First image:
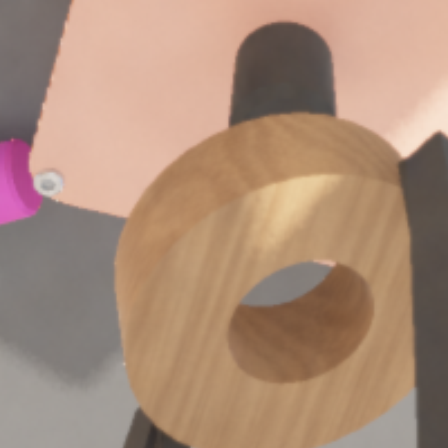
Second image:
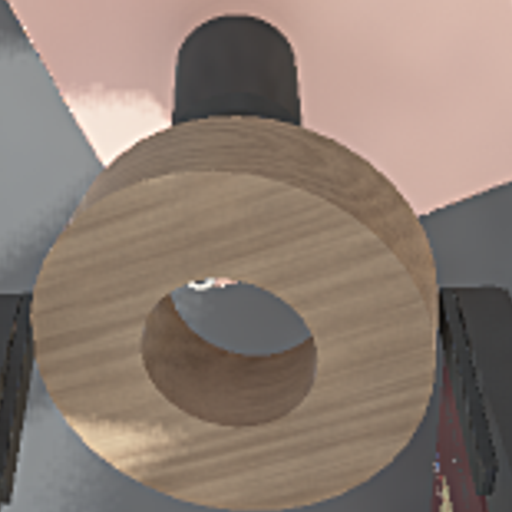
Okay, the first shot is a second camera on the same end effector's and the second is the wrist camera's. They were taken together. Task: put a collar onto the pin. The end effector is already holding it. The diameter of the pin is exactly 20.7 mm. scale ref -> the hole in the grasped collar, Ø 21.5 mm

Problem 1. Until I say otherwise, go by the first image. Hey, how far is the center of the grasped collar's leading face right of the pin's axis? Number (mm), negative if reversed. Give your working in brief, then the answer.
Leading end at (276, 250), pin at (283, 137)
Gap along the axis ≈ 30.9 mm
Pushed straight on, it lands at (278, 140)
Its miss has a component of 4.8 px left
Scale that way ≈ 5.41 px/mm
Offset = 4.8 / 5.41 = 0.9 mm
Final answer: -0.9
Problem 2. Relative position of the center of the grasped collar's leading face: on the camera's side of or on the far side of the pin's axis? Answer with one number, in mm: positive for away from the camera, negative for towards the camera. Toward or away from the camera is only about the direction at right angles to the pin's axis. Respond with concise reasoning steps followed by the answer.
The first image: leading end at (276, 250), pin at (283, 137)
The second image: leading end at (248, 287), pin at (237, 156)
Let g be the gap along the axis, d the offset away from the first image's camera, and s the offset to the right in the first image
s ≈ -0.9 mm
In the first image it looks 17.4 mm out along the axis: 0.55 g + 0.84 d = 17.4
In the second image it looks 17.4 mm out along the axis: 0.56 g - 0.54 d - 0.63 s = 17.4
Solving: g = 30.7 mm, d = 0.6 mm
Final answer: 0.6
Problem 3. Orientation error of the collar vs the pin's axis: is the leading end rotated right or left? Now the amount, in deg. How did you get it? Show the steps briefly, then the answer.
Leading end at (276, 250)
10 mm back along its center line: (291, 292)
If it were straight, that would be at (275, 294)
The difference has a component of 15.9 px right
At about 6.79 px/mm, that's 15.9 / 6.79 = 2.3 mm
Its back end leans asin(2.3 / 10) = 13° that way, so its leading end points left
Final answer: 13° left
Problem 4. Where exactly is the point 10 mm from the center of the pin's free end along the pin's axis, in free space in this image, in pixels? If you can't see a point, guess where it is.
(283, 168)
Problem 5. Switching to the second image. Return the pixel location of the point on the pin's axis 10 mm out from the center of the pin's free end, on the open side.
(238, 194)
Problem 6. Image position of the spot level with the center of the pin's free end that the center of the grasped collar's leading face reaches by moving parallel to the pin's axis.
(244, 158)
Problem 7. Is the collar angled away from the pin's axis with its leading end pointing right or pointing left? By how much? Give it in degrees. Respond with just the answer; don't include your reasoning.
9° right
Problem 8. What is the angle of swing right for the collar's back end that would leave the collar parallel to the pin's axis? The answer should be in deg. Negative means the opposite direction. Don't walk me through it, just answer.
9
